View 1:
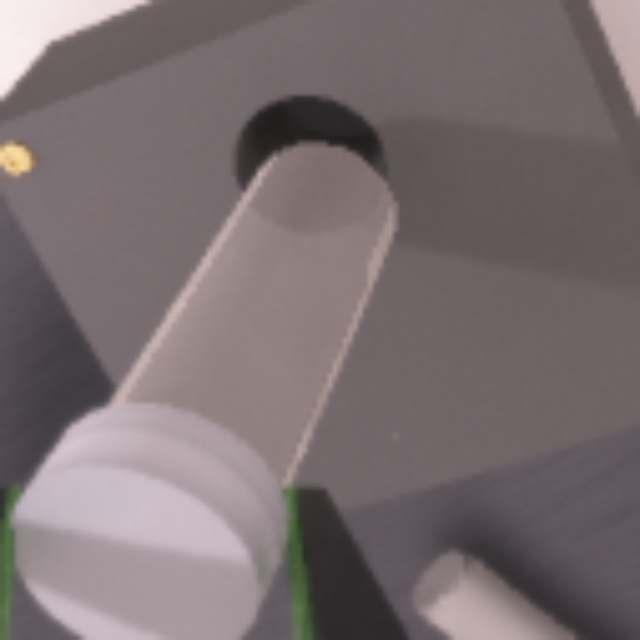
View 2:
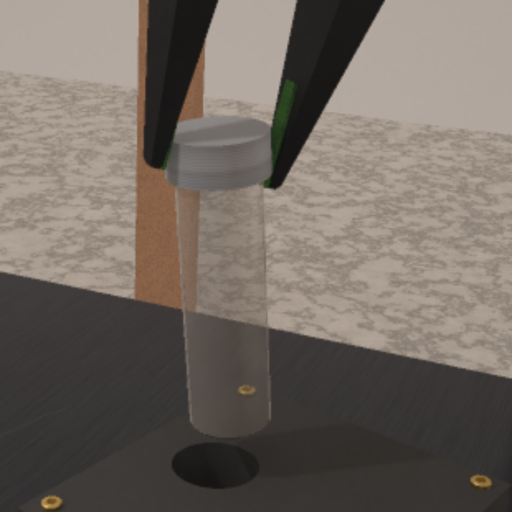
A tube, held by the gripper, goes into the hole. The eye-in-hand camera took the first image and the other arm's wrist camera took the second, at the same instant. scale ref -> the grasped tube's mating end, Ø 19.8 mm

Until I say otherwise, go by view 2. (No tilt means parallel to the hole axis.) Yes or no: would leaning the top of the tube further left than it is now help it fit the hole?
no
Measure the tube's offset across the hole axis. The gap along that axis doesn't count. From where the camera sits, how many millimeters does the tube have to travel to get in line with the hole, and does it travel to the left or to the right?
3.2 mm, to the left
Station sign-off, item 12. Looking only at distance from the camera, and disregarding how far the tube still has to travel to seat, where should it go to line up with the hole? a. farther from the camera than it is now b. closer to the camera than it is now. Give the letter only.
b
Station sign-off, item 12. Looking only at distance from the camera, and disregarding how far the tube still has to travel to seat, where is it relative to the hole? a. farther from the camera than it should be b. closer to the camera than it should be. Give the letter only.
a
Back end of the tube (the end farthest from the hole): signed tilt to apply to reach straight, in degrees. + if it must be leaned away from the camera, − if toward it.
2°
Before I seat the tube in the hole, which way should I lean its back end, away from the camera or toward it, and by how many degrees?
Away from the camera, by 2 degrees.
